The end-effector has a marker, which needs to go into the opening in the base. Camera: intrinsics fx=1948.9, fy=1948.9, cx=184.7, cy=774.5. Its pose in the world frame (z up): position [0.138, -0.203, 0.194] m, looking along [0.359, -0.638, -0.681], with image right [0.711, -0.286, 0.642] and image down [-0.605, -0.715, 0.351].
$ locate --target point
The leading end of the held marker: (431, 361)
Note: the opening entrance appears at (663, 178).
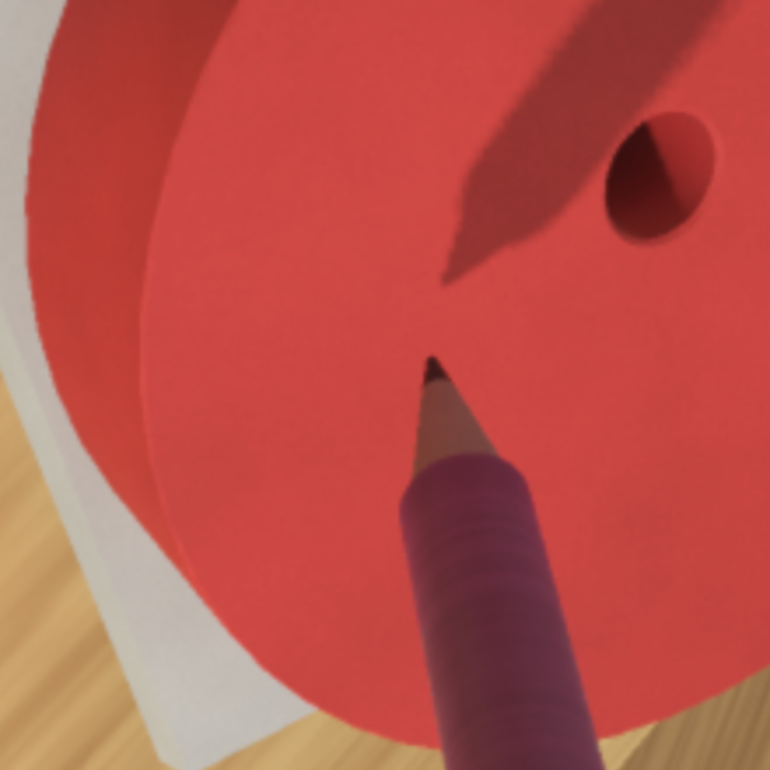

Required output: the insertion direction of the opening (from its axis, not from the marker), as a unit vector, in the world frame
[0.33, 0.00, -0.94]
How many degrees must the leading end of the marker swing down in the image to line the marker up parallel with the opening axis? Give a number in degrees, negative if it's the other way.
18
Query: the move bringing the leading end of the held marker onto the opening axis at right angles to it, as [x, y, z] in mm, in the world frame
[31.1, 2.3, 10.9]
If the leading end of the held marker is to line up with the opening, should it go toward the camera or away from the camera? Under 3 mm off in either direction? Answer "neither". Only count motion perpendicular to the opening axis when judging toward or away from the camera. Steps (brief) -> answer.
Leading end at (431, 361), opening at (663, 178)
Gap along the axis ≈ 8.3 mm
Pushed straight in, it lands at (394, 331)
Its miss has a component of 142.3 px toward the camera
Scale that way ≈ 7.67 px/mm
Offset = 142.3 / 7.67 = 18.6 mm
So: away
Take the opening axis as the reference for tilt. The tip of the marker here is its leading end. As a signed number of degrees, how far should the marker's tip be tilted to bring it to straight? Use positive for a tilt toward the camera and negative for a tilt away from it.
+12°
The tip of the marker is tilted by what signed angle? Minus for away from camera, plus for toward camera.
-12°
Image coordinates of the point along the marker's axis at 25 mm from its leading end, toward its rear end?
(465, 508)
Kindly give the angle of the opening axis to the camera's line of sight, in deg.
39 deg
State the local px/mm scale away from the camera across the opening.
7.4
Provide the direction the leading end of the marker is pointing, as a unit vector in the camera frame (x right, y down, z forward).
[-0.03, -0.69, 0.72]
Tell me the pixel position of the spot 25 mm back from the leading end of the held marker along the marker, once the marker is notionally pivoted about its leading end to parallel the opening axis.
(560, 463)
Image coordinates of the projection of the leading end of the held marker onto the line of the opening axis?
(709, 202)
